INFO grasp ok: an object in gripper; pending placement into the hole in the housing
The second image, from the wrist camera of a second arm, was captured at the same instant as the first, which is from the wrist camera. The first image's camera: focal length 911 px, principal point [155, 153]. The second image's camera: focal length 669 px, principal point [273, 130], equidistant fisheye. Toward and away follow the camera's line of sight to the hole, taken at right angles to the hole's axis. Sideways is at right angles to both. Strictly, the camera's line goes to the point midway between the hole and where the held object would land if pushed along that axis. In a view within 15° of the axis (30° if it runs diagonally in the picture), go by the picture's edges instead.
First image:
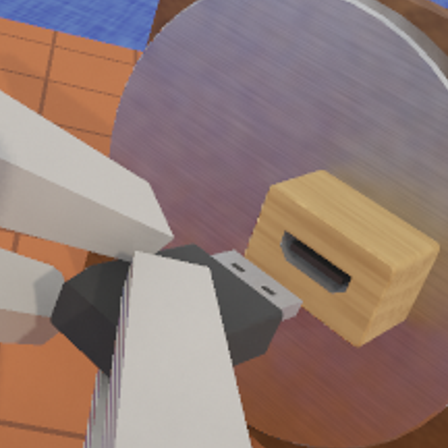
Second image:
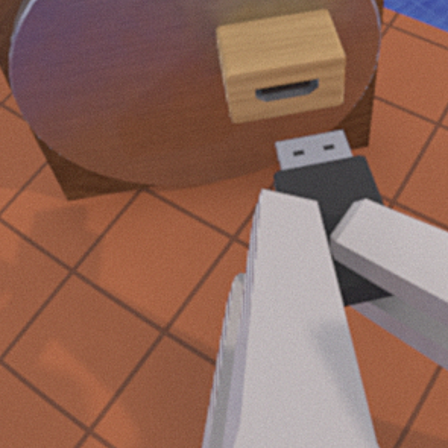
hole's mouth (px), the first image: [312, 264]
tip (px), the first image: [263, 286]
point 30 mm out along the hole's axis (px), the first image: [197, 315]
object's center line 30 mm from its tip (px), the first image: [134, 325]
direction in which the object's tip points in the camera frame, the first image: [0.64, -0.06, 0.76]
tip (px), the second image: [309, 143]
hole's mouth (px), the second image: [287, 91]
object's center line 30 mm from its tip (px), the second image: [347, 260]
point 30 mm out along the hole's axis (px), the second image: [318, 203]
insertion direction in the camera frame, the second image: [-0.19, -0.77, 0.61]
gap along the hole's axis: 16.5 mm
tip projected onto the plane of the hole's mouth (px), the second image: [292, 84]
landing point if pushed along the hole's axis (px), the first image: [322, 260]
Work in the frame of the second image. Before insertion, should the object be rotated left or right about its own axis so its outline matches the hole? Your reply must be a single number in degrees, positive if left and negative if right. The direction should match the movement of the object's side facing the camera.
0
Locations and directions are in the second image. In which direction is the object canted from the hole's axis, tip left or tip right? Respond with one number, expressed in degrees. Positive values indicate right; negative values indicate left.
-1
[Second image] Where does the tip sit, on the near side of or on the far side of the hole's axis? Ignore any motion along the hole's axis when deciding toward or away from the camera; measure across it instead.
near side
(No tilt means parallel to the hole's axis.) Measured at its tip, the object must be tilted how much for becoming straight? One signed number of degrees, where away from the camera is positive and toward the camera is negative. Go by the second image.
-7°
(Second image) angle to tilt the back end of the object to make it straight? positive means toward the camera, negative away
-7°
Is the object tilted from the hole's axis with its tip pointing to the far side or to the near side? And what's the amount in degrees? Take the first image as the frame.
far side, 6 degrees
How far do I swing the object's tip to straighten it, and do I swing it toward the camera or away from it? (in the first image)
6°, toward the camera
